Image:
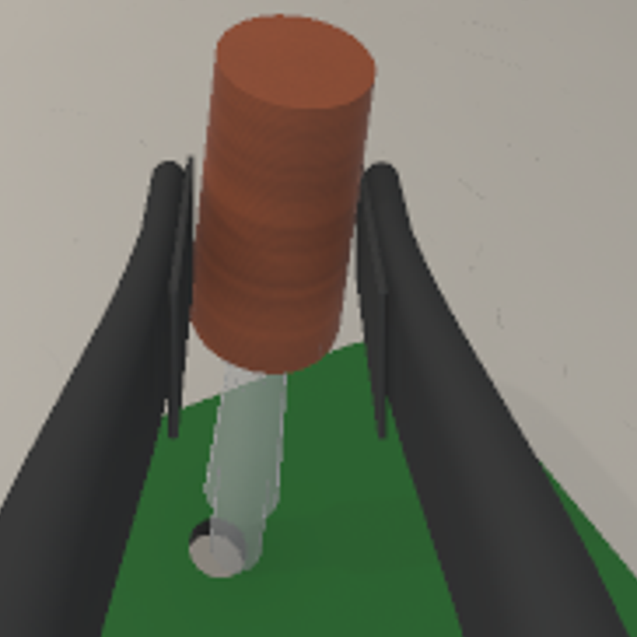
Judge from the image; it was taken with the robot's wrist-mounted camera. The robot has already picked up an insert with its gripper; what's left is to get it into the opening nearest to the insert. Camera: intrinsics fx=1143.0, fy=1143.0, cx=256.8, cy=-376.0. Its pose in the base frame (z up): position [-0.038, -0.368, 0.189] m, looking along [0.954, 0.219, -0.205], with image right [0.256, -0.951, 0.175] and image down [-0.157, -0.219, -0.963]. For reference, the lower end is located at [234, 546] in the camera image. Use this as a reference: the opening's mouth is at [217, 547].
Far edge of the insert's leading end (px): [239, 523]
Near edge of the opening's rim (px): [211, 576]
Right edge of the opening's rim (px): [246, 556]
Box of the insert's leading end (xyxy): [210, 522, 259, 571]
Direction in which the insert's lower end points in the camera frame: [-0.10, 0.97, 0.20]
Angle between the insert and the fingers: 79 deg
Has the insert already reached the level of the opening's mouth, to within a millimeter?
Yes
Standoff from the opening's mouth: 0.6 mm
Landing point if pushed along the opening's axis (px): [234, 549]
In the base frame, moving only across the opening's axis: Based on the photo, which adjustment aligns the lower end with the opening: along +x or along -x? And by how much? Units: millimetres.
0.7 mm -x
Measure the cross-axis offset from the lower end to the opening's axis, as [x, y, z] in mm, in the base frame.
[-0.7, 2.5, 0.0]
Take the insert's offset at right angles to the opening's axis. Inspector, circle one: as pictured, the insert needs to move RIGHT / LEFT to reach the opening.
Left
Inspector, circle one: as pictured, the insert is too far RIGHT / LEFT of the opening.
Right
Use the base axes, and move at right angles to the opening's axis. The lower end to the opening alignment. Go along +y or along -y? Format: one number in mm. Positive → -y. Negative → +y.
-2.5
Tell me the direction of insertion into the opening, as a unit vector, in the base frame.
[0.00, 0.00, -1.00]
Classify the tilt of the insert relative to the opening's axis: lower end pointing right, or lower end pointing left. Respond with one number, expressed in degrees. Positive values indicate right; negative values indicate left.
4
